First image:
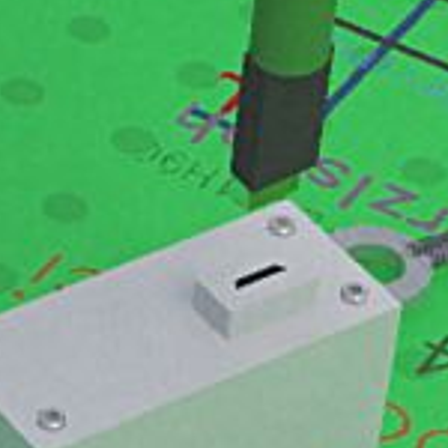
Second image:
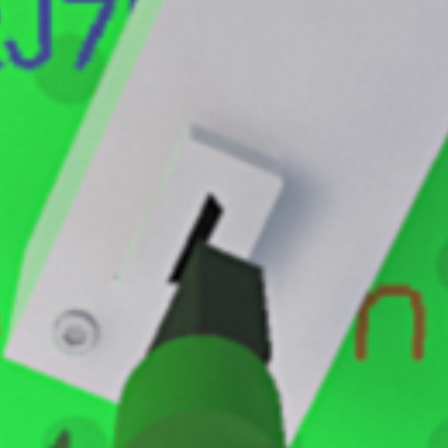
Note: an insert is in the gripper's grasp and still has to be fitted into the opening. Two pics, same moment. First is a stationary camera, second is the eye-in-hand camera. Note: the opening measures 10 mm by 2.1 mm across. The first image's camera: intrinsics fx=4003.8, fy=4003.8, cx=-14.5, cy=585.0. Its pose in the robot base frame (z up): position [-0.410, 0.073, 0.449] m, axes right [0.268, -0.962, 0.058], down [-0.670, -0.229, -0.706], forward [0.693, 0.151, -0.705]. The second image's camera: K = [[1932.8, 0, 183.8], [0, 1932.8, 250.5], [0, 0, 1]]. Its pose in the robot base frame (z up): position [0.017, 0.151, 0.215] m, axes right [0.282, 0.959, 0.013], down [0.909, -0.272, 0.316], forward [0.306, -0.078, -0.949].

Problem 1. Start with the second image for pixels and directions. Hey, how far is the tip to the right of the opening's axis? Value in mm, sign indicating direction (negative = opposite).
-0.1

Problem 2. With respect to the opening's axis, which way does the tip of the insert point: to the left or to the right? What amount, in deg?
Right, 1 degree

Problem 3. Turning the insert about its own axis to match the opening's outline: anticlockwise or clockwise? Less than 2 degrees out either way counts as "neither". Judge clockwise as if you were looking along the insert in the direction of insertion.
neither

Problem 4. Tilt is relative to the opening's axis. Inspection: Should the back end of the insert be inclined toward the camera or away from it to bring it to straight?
The back end should be inclined 4° away from the camera.

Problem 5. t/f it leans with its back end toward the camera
true

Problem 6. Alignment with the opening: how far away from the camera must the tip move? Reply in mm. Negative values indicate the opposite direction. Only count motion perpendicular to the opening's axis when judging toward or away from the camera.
0.0
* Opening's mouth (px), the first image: [258, 275]
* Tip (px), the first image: [269, 197]
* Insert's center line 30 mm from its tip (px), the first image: [289, 50]
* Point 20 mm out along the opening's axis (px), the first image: [272, 177]
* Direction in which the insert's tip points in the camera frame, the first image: [-0.04, 0.66, 0.75]
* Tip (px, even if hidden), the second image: [200, 299]
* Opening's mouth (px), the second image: [197, 242]
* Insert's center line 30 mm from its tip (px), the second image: [199, 415]
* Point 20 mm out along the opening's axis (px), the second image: [201, 315]
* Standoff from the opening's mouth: 15.9 mm
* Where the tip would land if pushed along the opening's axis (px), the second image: [196, 242]
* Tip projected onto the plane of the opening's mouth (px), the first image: [258, 275]

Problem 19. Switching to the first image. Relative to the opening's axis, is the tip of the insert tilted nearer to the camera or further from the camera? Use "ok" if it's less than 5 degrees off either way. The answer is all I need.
ok
